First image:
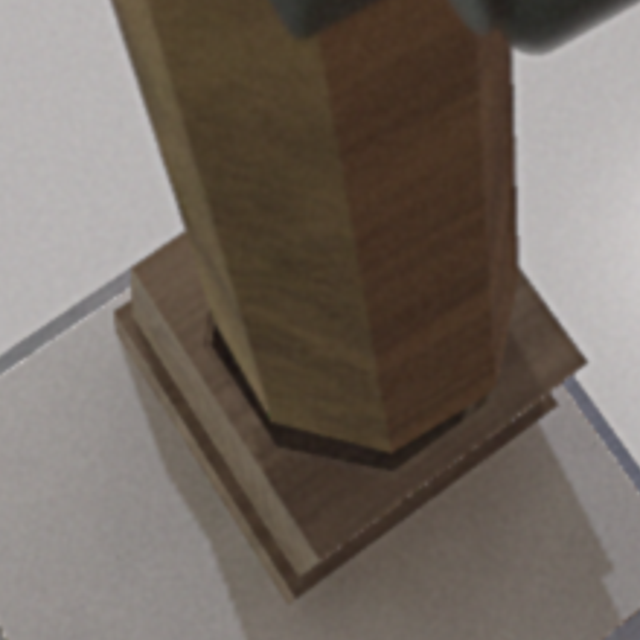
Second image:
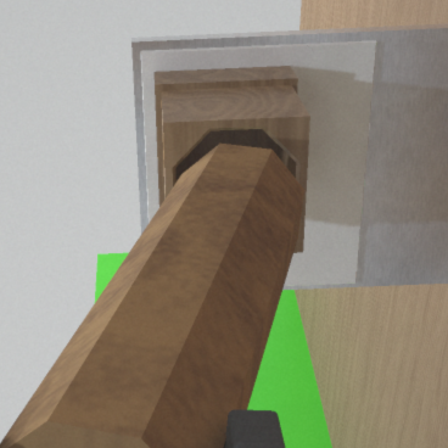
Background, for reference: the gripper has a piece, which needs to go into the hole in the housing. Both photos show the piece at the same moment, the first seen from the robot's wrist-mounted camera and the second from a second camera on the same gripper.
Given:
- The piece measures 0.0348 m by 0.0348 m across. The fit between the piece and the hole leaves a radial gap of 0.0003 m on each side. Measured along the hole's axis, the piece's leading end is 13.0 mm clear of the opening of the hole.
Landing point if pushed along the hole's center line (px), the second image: (236, 190)

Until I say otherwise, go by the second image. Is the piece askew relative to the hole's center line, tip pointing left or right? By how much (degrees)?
Right, 15°

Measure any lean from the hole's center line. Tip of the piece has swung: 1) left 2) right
2
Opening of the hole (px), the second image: (236, 190)
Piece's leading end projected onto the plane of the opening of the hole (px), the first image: (356, 315)
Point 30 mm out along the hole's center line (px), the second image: (246, 228)
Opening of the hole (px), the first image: (357, 314)
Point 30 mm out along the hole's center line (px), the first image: (381, 270)
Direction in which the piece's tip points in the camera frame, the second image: [0.25, -0.52, 0.82]
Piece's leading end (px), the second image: (240, 206)
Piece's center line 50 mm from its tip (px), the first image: (333, 110)
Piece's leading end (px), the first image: (366, 297)
